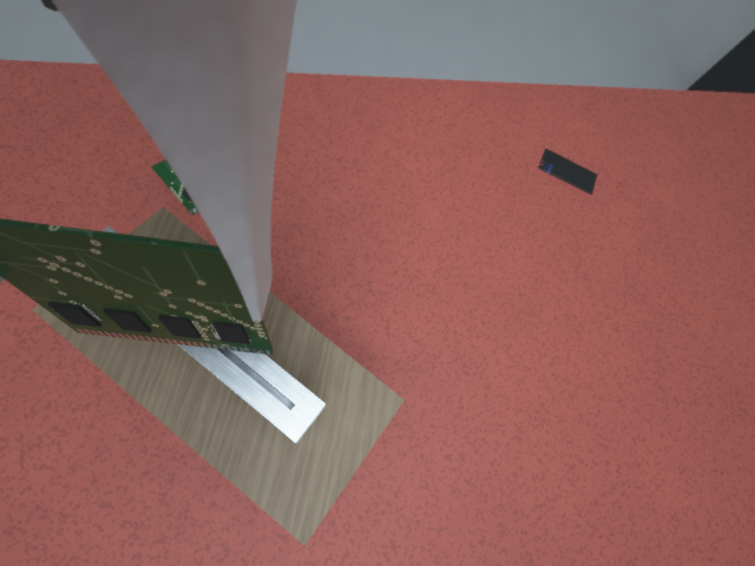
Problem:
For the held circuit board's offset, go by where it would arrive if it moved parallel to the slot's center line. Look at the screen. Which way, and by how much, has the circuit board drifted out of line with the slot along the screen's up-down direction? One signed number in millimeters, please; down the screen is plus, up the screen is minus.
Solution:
-0.9 mm

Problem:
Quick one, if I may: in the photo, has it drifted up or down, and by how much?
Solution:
Up, 0.9 mm

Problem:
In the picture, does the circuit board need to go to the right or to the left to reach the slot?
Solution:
It needs to go to the right.

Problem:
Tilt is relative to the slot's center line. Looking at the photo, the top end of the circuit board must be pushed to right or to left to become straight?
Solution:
right

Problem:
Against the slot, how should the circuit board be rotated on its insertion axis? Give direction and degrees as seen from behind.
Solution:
Clockwise 31°

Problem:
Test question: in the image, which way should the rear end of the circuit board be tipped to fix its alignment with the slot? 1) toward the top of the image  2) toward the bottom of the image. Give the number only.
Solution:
2

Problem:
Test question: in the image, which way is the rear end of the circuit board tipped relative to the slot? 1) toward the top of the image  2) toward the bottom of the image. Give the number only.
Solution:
1

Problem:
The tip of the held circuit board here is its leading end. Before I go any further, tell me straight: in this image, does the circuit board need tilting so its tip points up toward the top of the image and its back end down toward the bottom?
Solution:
Yes
